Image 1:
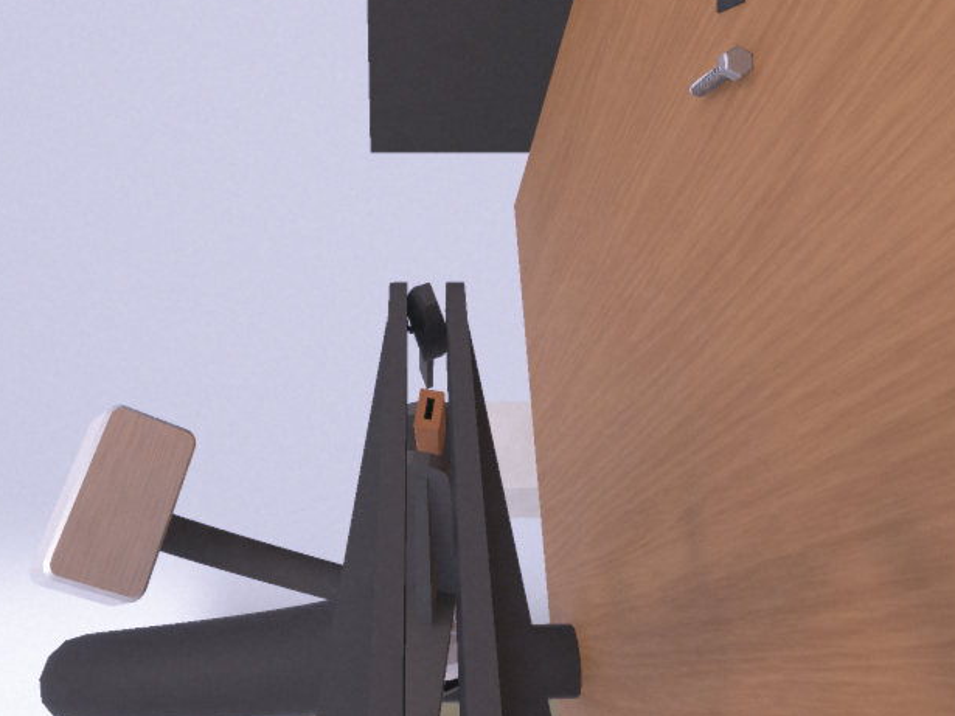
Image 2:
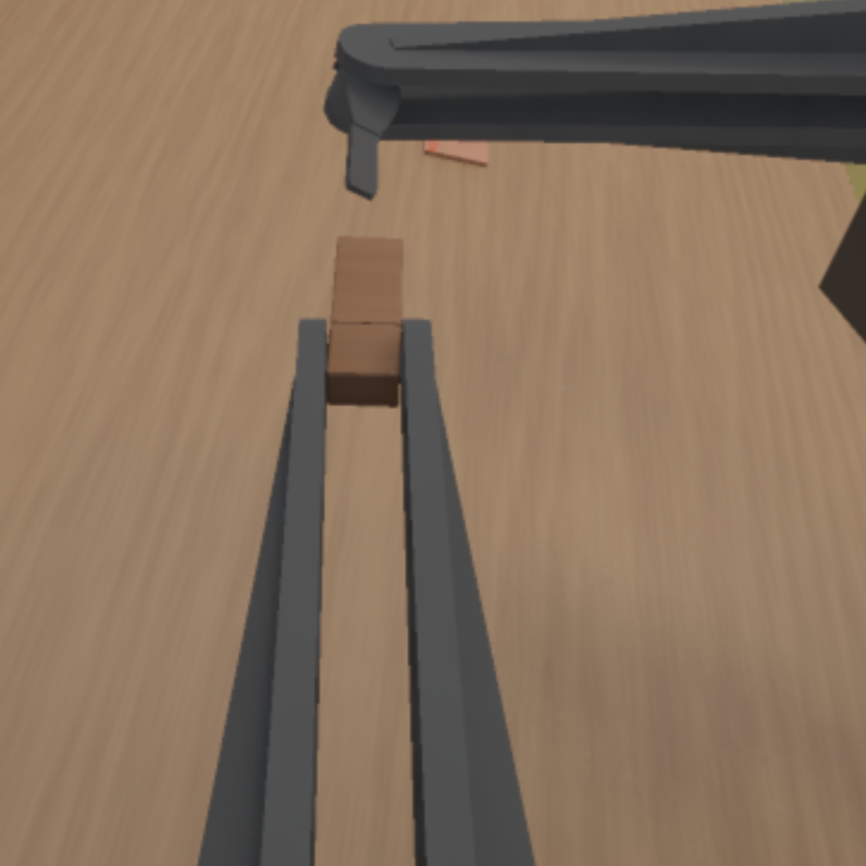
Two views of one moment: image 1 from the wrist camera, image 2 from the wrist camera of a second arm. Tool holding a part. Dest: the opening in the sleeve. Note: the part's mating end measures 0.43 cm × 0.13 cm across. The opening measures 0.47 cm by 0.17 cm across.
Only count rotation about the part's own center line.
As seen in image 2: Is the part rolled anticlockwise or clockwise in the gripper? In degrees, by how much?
Clockwise, 18.5°
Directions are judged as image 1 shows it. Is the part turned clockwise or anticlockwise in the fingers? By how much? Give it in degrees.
Anticlockwise, 18.5°
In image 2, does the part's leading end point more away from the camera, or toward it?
Toward
